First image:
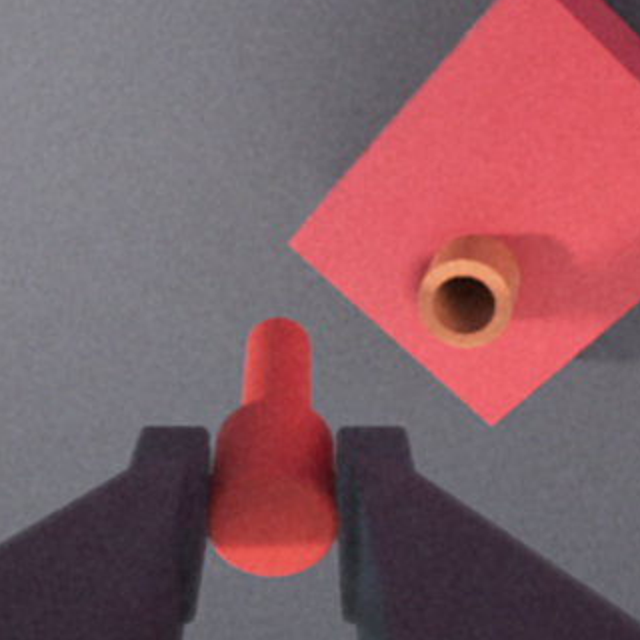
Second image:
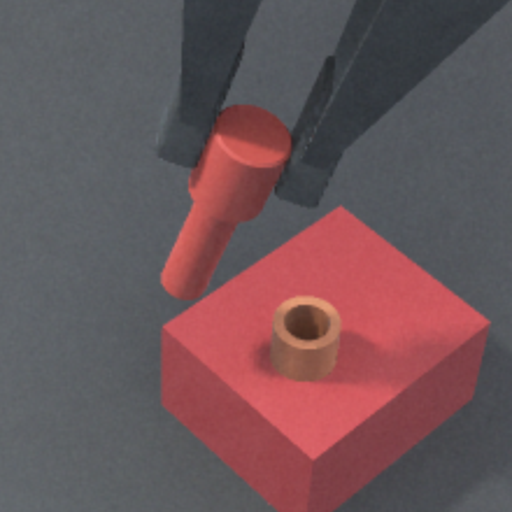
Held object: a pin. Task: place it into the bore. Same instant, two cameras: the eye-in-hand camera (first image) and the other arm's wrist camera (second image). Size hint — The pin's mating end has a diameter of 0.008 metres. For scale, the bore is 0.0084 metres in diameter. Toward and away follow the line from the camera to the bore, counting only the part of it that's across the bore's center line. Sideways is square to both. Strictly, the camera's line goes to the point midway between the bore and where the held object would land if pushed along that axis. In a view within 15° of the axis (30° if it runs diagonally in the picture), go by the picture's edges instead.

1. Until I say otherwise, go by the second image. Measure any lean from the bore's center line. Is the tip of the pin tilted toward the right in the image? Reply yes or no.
no
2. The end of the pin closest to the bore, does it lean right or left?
It leans left.
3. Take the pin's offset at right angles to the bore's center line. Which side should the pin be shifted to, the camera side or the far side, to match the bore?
The far side, 1.7 mm.
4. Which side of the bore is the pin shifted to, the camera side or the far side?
The camera side, 1.7 mm.
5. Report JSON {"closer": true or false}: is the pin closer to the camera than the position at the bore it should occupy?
{"closer": true}
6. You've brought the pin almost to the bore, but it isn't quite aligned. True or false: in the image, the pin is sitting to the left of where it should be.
True
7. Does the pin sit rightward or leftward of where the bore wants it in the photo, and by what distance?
Leftward, 22.2 mm
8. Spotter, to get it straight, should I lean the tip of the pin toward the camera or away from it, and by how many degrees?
Toward the camera, 2°
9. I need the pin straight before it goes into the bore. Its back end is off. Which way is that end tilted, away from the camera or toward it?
Toward the camera.
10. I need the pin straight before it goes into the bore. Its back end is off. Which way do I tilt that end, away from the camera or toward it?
Away from the camera.
